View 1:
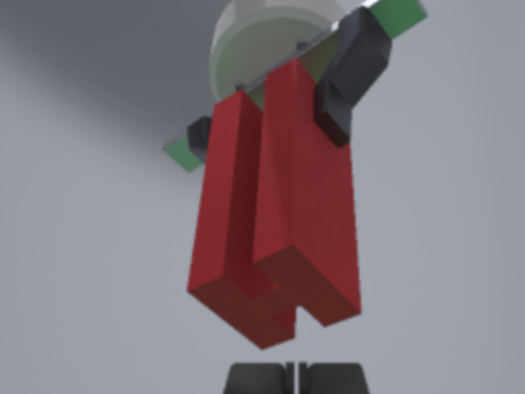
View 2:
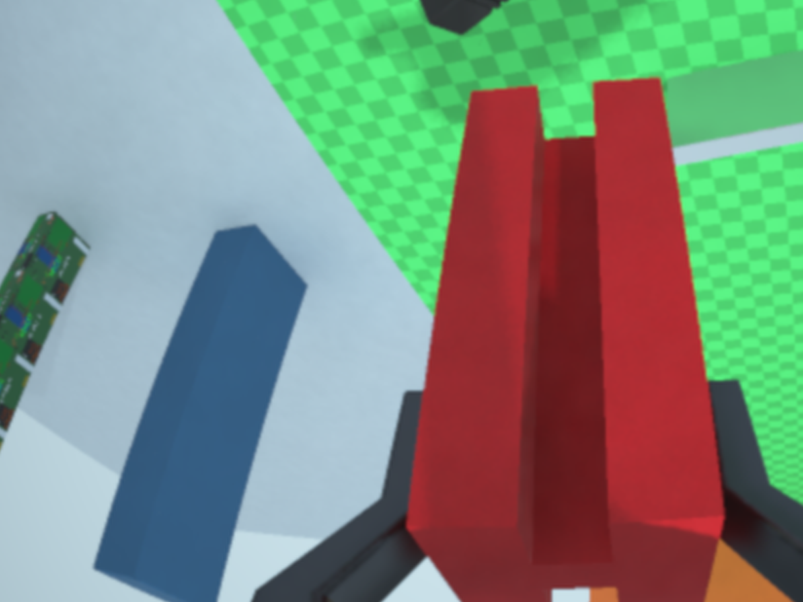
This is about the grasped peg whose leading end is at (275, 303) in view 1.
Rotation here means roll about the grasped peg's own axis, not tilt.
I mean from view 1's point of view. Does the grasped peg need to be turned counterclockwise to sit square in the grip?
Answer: yes
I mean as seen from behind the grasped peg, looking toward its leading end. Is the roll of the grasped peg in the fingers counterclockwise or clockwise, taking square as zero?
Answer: counterclockwise
